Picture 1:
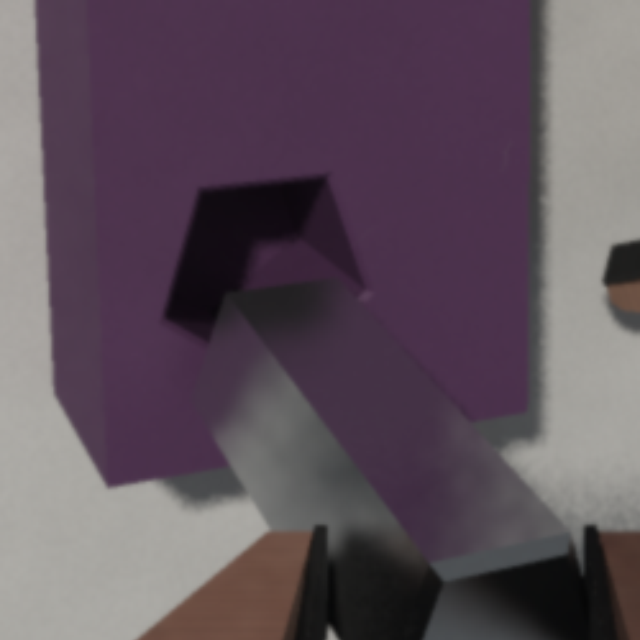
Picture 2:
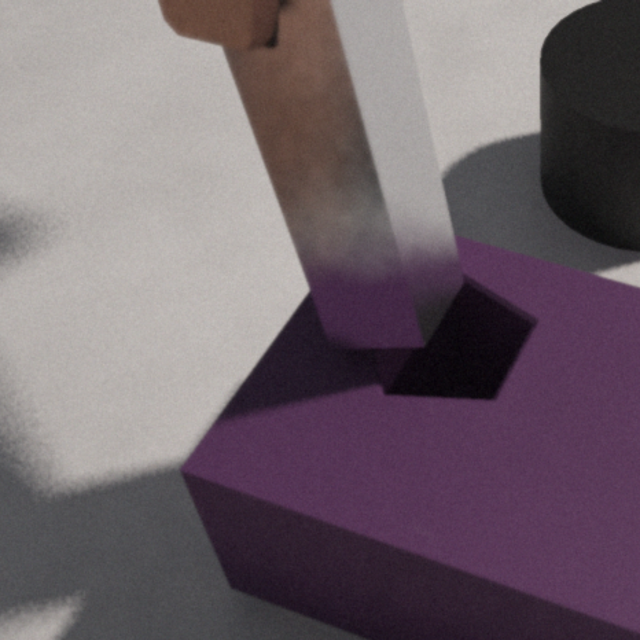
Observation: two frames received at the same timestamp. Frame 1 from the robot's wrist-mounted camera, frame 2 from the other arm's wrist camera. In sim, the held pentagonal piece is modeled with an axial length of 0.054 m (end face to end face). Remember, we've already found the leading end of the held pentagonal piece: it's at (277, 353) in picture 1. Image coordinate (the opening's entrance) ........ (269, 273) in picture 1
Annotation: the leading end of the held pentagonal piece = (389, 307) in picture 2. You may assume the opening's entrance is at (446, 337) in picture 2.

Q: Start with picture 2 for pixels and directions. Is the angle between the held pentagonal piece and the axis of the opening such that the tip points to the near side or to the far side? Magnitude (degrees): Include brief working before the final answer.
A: If it were straight, the held pentagonal piece would be seen about 43° from end-on
It's seen about 47° from end-on
Its rear end leans 47 - 43 = 4° to the far side, so its tip points to the near side
Answer: Near side, 4°
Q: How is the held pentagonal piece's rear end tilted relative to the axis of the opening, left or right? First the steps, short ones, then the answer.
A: Tip at (389, 307)
30 mm back along its center line: (334, 119)
If it were straight, that would be at (361, 124)
The difference has a component of 26.4 px left
At about 9.04 px/mm, that's 26.4 / 9.04 = 2.9 mm
Its rear end leans asin(2.9 / 30) = 6° that way, so its tip points right
Answer: Left
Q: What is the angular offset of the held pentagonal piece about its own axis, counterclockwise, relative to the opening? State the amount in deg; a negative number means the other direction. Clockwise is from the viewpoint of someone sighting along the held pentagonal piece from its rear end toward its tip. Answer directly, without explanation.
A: 0
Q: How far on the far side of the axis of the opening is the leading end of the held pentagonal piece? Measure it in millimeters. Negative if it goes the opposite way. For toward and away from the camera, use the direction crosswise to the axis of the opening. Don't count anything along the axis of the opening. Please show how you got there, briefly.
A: Picture 2: tip at (389, 307), opening at (446, 337)
Picture 1: tip at (277, 353), opening at (269, 273)
Let g be the gap along the axis, d the offset away from picture 2's camera, and s the offset to the right in picture 2
s ≈ -6.9 mm
In picture 2 it looks 4.7 mm out along the axis: 0.66 g + 0.75 d + 0.03 s = 4.7
In picture 1 it looks 5.7 mm across the axis (down is positive): 0.98 d - 0.22 s = 5.7
Solving: g = 2.6 mm, d = 4.3 mm
Answer: 4.3
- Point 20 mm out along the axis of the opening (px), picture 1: (334, 331)
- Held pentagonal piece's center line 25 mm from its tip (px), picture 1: (364, 468)
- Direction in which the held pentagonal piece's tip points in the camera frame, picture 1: [-0.42, -0.27, 0.87]
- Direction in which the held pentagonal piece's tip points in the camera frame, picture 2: [0.10, 0.66, 0.74]
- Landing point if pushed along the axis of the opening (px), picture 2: (391, 320)
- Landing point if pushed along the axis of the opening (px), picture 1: (270, 345)
